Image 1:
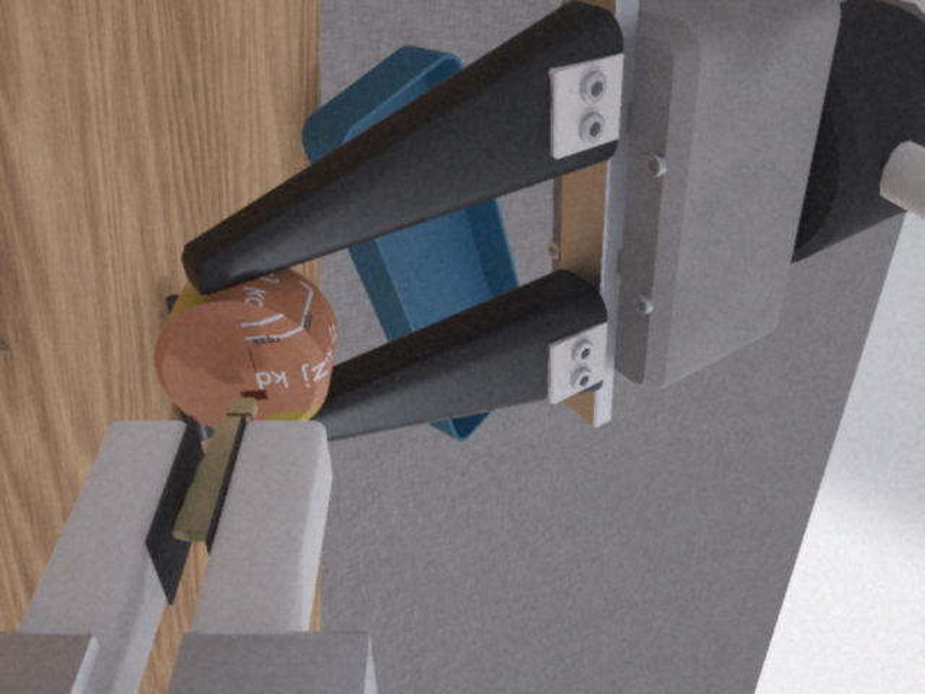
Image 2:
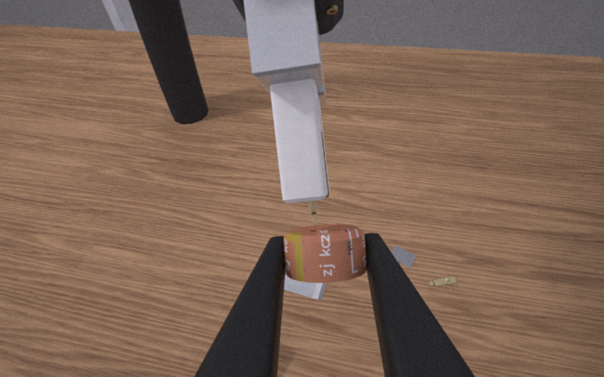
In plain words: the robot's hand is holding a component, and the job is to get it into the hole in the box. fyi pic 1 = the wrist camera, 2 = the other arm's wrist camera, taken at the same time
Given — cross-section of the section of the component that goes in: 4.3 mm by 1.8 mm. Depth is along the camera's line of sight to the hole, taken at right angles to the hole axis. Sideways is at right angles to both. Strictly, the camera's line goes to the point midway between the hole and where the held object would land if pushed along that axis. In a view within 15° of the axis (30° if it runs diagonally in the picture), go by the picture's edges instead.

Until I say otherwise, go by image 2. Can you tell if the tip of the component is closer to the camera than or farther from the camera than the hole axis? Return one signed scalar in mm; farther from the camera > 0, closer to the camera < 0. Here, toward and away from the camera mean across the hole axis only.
0.6
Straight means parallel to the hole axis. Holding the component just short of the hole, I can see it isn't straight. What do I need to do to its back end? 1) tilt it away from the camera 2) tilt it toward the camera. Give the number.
2
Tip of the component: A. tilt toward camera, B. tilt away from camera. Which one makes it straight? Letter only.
B
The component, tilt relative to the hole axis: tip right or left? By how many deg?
Right, 4°
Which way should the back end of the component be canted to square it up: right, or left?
It should be canted right.
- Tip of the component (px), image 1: (246, 400)
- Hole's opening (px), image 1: (253, 395)
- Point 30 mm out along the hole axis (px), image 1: (214, 523)
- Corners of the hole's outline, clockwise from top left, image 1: (239, 391), (265, 389), (268, 399), (242, 401)
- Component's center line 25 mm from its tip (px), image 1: (201, 513)
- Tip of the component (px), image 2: (315, 224)
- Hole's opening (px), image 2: (313, 230)
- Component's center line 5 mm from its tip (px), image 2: (313, 211)
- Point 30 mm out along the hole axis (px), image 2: (308, 152)
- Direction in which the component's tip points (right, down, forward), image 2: [0.13, 0.99, -0.07]
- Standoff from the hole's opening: 2.3 mm
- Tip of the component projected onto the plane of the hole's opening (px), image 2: (315, 230)
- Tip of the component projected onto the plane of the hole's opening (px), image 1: (249, 392)
